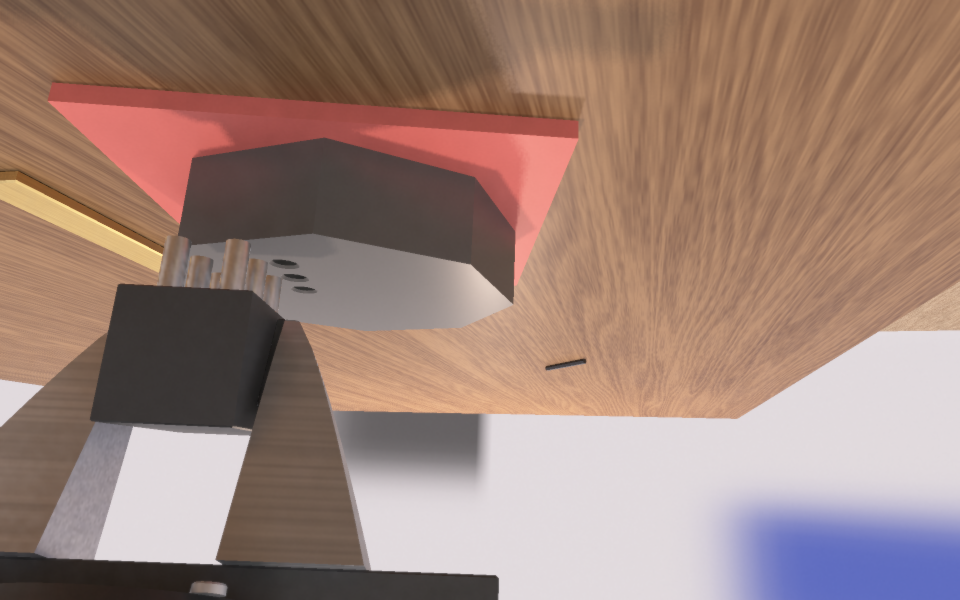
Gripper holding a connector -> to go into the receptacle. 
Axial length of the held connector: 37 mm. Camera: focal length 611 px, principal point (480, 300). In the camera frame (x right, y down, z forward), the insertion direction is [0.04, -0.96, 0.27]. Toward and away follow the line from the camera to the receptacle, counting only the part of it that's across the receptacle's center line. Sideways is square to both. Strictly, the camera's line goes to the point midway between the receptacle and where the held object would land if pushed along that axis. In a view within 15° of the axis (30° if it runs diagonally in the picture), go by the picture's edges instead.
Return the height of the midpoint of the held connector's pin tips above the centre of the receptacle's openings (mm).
6.8
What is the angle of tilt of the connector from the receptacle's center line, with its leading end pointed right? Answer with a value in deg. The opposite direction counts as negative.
0
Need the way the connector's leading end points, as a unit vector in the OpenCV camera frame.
[0.04, -0.96, 0.27]
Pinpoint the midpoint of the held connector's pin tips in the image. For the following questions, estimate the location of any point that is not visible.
(229, 260)
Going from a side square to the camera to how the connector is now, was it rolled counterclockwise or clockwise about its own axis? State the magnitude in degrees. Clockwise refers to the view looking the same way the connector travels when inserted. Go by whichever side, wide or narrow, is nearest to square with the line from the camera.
22° counterclockwise
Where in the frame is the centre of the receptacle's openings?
(273, 276)
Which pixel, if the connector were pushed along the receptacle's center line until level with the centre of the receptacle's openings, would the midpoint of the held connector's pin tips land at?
(234, 231)
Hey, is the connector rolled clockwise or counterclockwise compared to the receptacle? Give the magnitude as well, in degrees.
1° counterclockwise
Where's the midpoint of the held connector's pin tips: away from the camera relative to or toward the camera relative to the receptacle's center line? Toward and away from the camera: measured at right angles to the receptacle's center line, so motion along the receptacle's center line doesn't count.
Toward
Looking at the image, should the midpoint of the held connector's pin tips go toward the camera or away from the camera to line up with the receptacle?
Away
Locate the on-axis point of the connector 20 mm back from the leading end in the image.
(215, 349)
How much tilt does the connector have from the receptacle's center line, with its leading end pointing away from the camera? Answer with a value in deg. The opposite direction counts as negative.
0
